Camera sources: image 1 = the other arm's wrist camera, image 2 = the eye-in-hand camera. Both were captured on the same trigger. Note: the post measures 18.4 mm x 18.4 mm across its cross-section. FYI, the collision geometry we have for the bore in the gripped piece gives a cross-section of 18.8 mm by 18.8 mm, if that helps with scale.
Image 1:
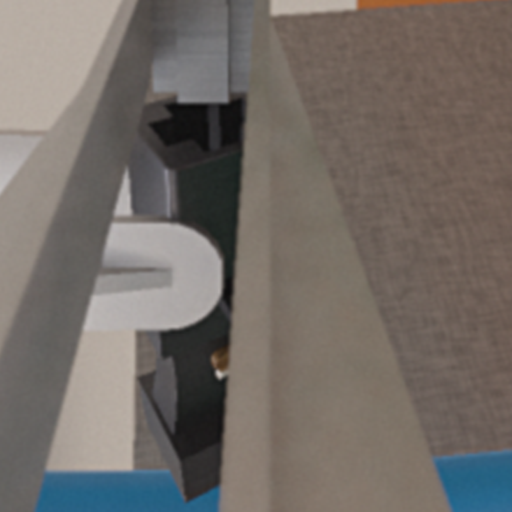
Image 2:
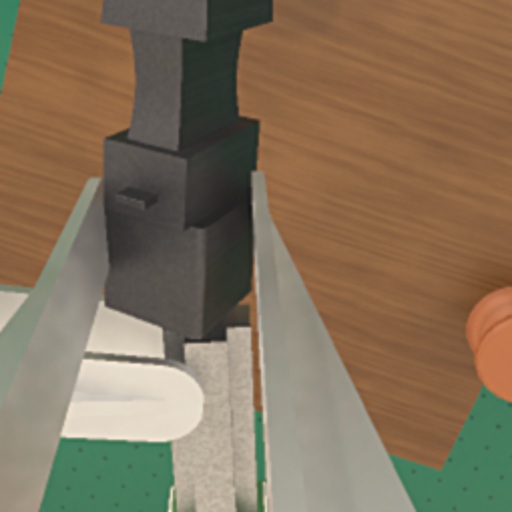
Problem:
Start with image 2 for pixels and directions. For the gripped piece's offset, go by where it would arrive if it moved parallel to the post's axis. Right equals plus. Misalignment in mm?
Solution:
-5 mm
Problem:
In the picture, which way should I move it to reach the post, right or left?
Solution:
right
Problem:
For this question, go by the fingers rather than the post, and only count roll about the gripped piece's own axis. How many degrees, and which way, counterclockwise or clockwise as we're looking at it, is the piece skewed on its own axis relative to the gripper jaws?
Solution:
29 degrees clockwise
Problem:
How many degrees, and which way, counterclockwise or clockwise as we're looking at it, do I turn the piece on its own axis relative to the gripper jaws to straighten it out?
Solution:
29 degrees counterclockwise
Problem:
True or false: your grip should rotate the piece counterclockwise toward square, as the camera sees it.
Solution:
True
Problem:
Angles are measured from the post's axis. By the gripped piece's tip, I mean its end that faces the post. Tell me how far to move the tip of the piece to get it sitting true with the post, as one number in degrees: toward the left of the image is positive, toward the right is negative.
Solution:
-6°
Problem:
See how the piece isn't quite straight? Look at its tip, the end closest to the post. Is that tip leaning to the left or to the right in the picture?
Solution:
Left
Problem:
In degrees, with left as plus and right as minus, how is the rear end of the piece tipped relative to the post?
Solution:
-6°
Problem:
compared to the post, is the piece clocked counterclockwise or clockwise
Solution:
clockwise
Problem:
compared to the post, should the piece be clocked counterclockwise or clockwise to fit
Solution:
counterclockwise
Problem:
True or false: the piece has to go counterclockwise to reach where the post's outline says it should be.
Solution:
True.
